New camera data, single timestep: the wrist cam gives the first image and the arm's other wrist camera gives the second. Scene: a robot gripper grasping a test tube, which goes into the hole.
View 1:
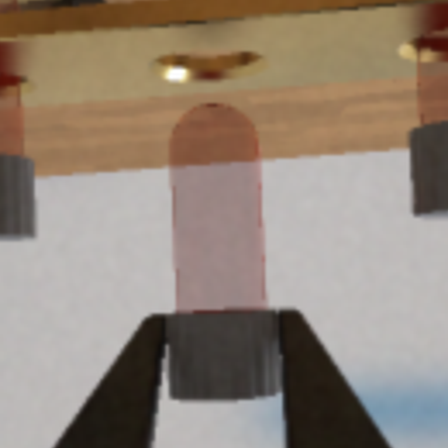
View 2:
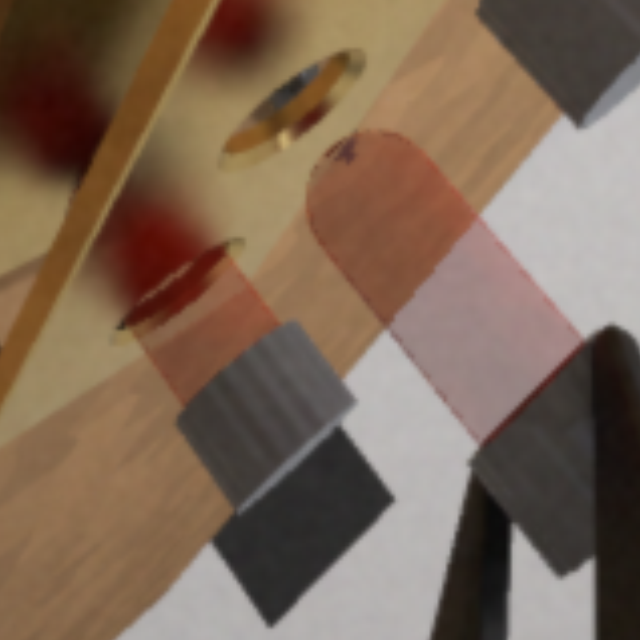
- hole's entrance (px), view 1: (209, 66)
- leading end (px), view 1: (212, 104)
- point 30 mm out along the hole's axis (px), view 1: (216, 234)
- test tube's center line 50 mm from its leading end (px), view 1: (225, 386)
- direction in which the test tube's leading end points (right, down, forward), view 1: [-0.05, -1.00, 0.05]
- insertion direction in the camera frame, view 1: [-0.04, -1.00, 0.05]
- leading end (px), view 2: (333, 148)
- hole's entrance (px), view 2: (295, 110)
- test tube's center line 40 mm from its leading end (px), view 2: (553, 416)
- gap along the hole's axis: 6.8 mm
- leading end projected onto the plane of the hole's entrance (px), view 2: (299, 107)
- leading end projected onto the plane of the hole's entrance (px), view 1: (211, 66)
